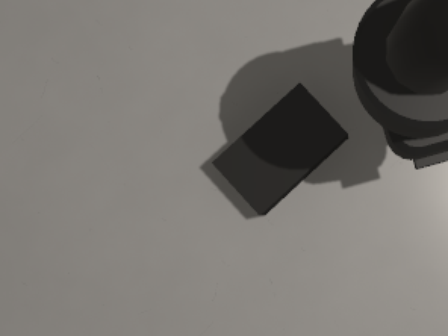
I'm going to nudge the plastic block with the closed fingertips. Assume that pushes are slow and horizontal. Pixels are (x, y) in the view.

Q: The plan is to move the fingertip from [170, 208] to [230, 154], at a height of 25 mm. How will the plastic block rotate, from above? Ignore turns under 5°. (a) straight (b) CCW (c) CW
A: c
